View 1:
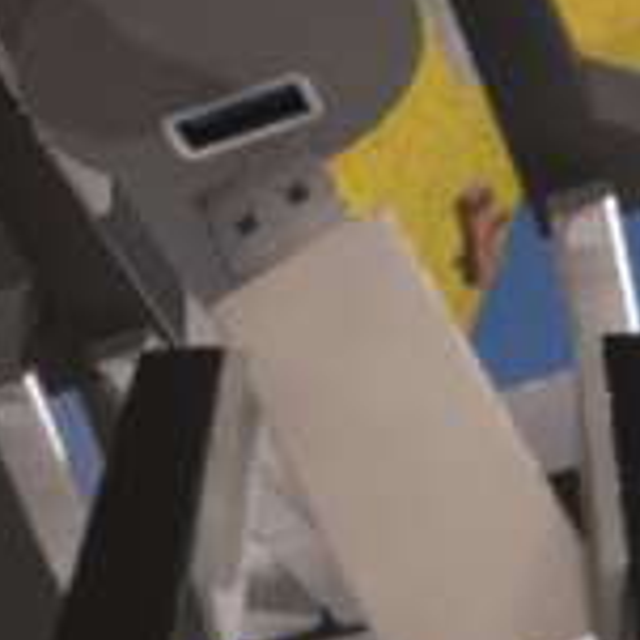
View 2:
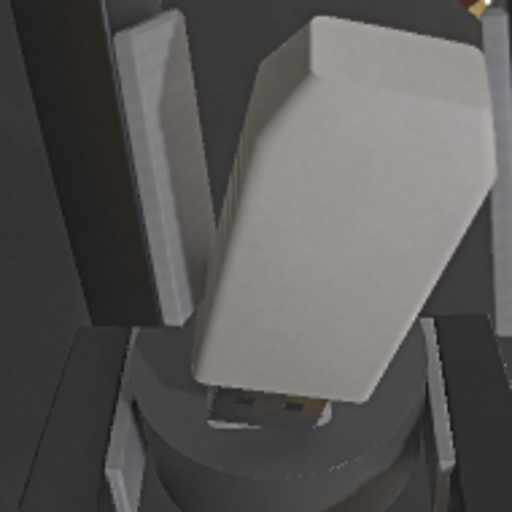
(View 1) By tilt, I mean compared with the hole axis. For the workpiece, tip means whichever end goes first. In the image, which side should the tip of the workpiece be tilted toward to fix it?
Right
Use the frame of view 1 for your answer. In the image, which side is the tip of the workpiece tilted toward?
Left
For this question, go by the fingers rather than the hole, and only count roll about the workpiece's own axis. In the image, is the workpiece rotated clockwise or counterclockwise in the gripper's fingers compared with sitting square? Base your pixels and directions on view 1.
counterclockwise
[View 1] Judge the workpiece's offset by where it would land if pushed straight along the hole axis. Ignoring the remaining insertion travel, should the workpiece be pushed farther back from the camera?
No.
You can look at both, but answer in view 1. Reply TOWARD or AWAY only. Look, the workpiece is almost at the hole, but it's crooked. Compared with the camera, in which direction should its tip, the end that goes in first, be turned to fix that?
AWAY
